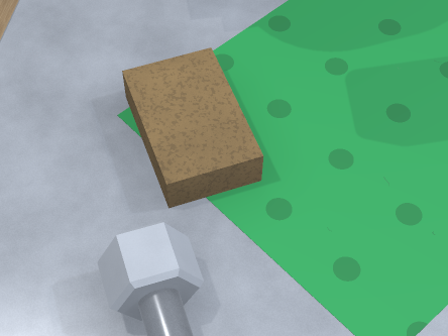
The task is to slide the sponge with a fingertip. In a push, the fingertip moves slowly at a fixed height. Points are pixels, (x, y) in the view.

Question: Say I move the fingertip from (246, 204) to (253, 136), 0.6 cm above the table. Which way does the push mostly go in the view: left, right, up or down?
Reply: up

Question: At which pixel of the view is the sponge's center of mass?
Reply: (190, 124)

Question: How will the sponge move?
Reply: It slides, and turns counterclockwise by about 25° (seen from above).
